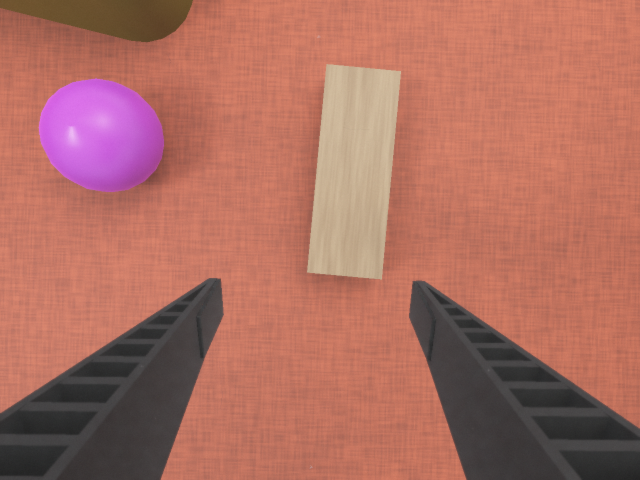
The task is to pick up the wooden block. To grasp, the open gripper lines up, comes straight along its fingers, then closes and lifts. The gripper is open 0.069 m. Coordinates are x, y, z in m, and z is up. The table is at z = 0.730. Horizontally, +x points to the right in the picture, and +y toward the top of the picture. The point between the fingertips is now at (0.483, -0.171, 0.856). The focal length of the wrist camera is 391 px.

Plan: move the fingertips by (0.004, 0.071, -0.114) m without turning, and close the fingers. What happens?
A finger hits the wooden block on the way in.
